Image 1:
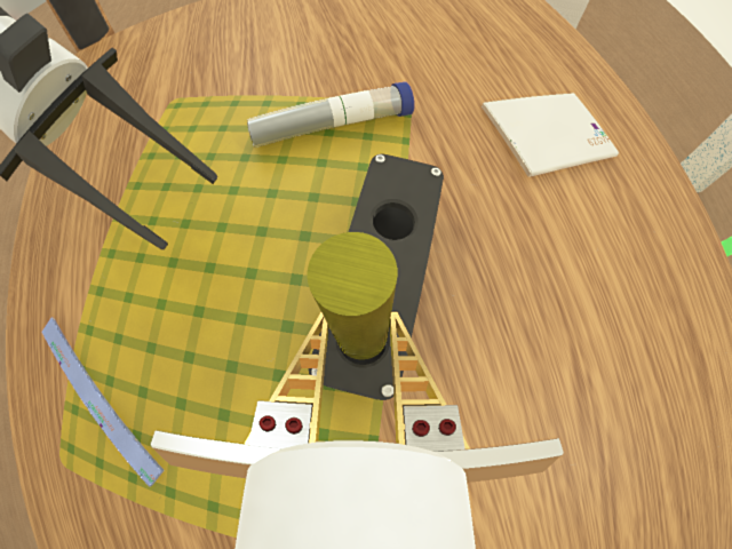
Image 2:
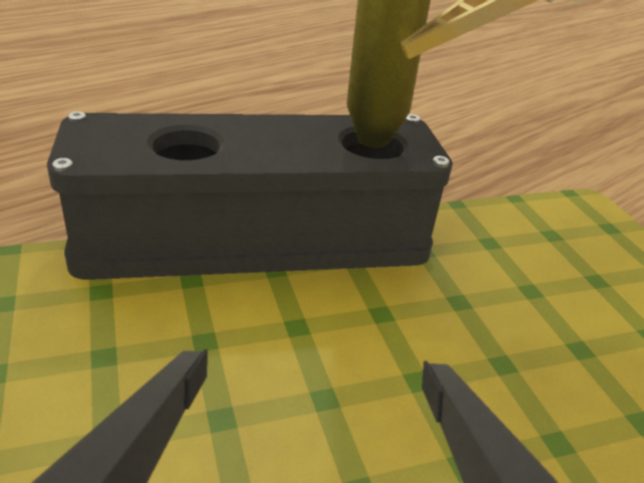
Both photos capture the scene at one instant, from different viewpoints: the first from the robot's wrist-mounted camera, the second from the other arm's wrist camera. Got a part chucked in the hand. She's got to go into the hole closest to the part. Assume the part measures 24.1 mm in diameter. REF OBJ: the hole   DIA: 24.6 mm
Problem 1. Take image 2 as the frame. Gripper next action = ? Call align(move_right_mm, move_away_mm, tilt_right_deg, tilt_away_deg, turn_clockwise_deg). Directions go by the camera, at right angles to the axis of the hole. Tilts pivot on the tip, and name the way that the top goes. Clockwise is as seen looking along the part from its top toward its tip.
align(0.0, 0.0, 1, 4, 0)
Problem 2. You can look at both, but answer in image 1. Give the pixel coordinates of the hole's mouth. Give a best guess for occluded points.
(362, 340)
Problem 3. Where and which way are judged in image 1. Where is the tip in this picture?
(362, 340)
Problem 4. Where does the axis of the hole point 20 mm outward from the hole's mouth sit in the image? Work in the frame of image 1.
(363, 333)
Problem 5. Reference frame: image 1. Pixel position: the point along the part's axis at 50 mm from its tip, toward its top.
(358, 313)
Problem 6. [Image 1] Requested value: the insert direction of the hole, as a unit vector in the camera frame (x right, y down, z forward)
[-0.02, 0.34, 0.94]
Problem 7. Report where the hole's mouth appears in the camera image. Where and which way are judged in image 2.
(373, 141)
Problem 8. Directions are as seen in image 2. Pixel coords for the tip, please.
(373, 139)
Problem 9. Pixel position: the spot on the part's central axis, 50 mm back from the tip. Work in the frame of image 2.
(392, 10)
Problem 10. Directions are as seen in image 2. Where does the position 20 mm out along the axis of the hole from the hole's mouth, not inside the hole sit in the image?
(380, 93)
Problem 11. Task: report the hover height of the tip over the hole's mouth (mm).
0.8 mm
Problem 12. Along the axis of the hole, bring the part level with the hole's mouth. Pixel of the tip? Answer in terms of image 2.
(373, 141)
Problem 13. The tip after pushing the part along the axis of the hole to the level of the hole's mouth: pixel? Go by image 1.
(362, 340)
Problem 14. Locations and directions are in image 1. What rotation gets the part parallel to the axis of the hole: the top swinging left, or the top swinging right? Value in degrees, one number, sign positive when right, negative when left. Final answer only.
3
